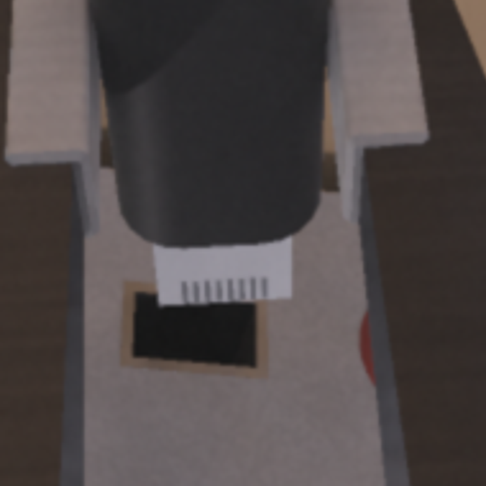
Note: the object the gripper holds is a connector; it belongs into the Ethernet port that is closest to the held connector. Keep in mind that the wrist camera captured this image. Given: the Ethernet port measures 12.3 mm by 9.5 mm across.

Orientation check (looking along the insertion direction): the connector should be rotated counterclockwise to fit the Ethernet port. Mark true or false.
False
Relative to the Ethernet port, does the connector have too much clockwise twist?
No.
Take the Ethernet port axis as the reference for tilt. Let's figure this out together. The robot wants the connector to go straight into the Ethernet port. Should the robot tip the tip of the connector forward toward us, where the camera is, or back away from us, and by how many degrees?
Forward toward us, 4 degrees.
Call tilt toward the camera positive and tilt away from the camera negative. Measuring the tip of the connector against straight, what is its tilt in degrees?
-4°
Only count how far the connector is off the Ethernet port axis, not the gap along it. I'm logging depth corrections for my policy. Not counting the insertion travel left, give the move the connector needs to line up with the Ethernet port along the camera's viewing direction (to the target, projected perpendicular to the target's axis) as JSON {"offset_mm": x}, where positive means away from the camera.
{"offset_mm": 2.9}
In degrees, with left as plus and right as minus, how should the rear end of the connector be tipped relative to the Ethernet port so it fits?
-12°
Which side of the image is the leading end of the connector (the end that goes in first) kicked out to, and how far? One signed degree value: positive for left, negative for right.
-12°
